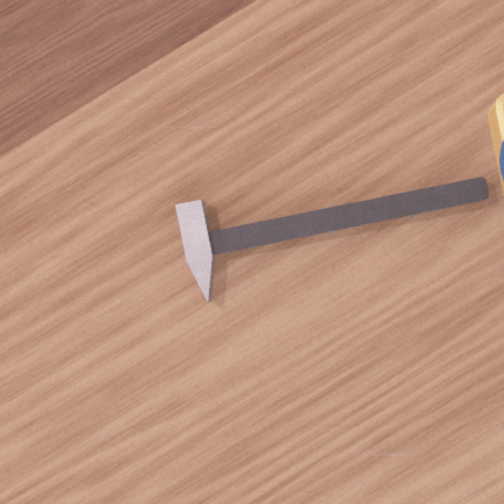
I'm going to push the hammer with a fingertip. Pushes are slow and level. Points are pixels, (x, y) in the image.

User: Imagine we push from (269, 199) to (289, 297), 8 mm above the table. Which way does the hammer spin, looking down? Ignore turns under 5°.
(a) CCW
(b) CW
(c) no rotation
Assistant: b
